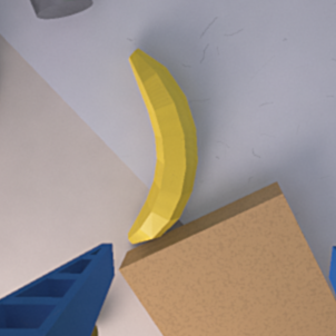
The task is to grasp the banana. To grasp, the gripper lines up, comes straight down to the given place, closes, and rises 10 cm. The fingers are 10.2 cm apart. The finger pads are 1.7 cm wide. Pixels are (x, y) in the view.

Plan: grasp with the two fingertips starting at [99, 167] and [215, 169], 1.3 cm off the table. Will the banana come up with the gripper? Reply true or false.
true
